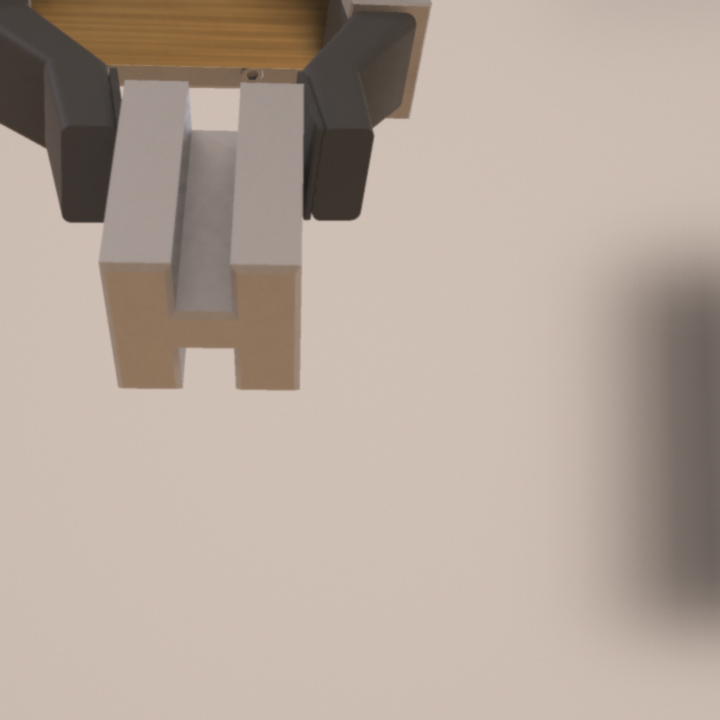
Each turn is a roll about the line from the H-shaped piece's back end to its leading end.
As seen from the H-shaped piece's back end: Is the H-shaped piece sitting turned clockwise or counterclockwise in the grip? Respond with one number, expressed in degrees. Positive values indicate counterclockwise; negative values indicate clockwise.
-7
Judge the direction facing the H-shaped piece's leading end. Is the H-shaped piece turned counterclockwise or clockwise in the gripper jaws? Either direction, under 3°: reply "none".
Counterclockwise
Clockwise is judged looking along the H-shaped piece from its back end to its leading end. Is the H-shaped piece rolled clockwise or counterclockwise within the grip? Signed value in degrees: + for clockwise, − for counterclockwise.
7
